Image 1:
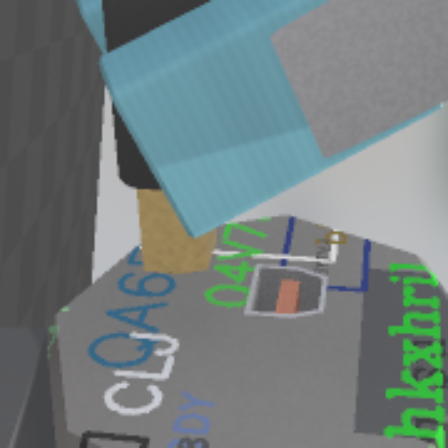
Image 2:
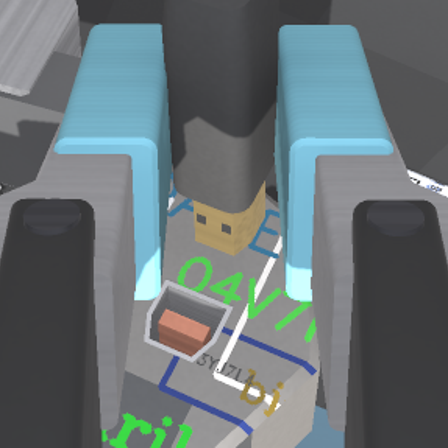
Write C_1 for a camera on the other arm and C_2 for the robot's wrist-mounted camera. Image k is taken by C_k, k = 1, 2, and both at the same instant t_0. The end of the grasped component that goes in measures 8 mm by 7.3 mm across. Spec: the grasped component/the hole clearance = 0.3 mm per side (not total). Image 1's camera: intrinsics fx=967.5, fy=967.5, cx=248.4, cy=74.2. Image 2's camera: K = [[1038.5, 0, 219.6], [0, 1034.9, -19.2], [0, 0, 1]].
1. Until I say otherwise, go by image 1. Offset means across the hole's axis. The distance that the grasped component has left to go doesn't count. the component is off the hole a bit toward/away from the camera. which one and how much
away, 2.5 mm
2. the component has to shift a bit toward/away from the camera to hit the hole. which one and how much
toward, 2.5 mm
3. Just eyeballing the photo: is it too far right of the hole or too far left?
It's too far left.
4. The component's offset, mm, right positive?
-12.4 mm
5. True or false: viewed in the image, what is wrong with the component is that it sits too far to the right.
False
